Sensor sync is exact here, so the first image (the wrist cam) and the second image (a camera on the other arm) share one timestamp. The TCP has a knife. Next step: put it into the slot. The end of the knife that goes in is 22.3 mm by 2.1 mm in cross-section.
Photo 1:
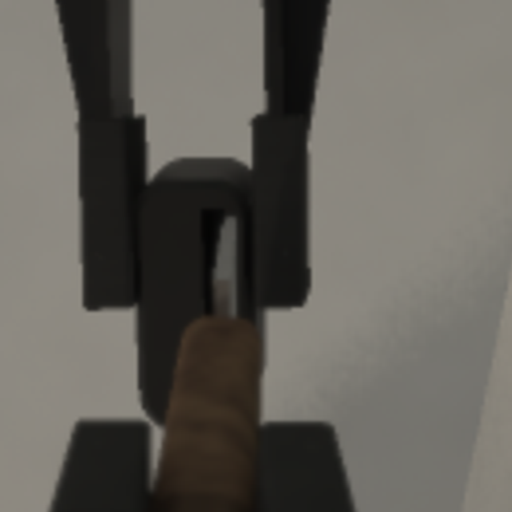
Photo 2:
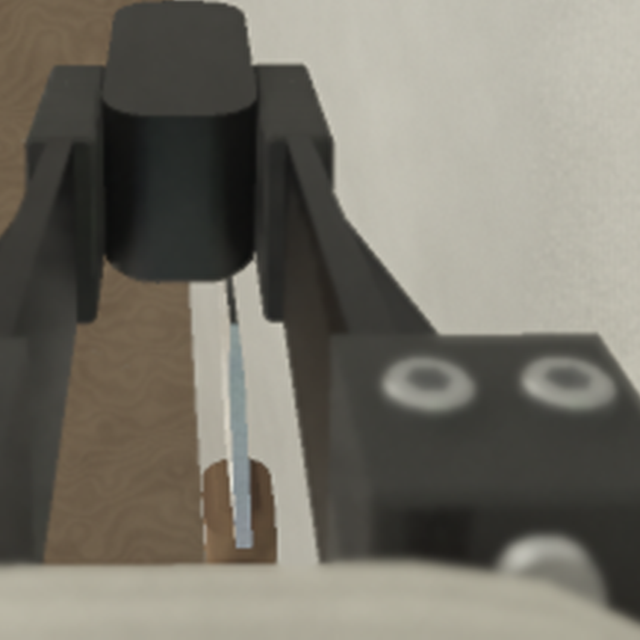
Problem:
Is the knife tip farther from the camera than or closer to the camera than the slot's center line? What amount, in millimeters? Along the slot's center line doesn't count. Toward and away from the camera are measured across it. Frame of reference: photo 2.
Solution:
Closer, 1 mm
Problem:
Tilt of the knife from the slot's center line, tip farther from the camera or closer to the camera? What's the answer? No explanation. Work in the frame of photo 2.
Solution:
Closer
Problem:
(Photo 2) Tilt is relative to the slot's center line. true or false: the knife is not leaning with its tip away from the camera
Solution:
true
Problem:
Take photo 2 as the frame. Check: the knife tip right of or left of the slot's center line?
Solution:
Right
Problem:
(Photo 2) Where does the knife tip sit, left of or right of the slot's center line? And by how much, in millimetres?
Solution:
Right, 3 mm
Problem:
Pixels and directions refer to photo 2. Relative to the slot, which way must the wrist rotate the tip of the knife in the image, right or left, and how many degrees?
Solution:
Right, 2.7 degrees
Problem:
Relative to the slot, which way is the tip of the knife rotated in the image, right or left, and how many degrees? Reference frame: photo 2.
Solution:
Left, 2.7 degrees
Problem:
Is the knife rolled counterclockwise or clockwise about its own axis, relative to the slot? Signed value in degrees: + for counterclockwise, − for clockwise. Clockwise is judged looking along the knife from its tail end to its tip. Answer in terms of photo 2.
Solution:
-1.7
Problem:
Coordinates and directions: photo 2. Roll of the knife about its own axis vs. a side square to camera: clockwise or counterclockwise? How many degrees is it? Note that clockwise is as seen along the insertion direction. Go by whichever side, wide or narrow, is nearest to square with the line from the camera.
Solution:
Clockwise, 2.5 degrees
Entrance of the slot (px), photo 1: (214, 286)
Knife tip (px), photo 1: (231, 288)
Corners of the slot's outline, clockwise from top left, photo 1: (200, 209), (224, 208), (228, 362), (206, 362)
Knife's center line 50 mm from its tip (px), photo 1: (217, 409)
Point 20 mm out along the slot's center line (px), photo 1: (201, 319)
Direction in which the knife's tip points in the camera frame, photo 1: [0.01, -0.25, 0.97]
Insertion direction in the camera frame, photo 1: [0.06, -0.20, 0.98]
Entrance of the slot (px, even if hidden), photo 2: (204, 220)
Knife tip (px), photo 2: (228, 272)
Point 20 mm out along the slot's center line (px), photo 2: (204, 354)
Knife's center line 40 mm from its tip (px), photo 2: (239, 515)
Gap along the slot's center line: 7 mm
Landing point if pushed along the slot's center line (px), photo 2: (228, 225)
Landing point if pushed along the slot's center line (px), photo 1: (235, 278)
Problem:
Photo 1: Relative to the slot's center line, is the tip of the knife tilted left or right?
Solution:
Left
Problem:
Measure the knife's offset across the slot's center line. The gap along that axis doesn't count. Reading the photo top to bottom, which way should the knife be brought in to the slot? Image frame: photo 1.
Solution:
Toward the bottom
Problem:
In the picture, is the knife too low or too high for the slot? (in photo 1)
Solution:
It's too high in the picture.
